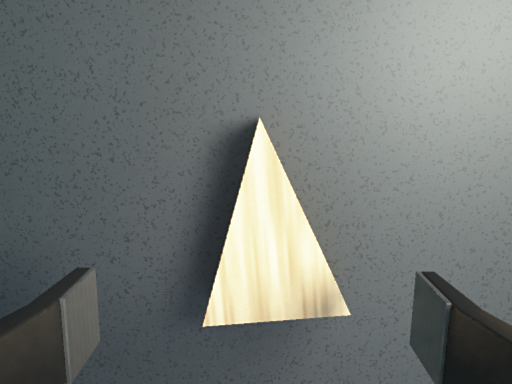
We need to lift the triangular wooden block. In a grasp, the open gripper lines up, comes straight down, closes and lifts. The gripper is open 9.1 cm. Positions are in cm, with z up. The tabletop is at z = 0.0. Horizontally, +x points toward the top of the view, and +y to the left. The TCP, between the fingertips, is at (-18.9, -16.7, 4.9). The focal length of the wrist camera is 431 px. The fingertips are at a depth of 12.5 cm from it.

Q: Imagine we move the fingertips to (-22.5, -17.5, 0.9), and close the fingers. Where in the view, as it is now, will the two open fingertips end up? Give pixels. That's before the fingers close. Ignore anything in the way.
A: (159, 343) and (389, 345)

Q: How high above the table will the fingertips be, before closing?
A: 0.9 cm

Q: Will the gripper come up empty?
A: Yes
